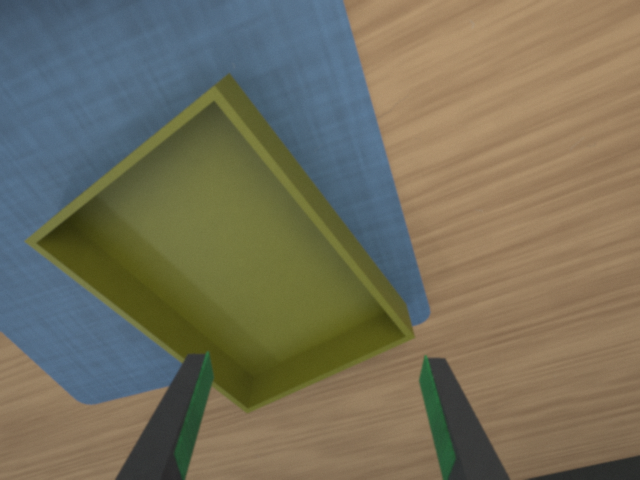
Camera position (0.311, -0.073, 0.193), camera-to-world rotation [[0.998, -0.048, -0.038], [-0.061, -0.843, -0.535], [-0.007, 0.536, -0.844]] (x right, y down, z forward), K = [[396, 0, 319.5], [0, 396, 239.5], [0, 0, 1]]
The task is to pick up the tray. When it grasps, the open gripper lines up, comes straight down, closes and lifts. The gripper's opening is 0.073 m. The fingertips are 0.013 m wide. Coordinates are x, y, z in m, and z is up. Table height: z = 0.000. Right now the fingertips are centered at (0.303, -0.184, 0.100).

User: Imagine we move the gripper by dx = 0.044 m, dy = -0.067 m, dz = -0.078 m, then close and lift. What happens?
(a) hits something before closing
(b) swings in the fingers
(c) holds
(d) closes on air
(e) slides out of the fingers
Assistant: c
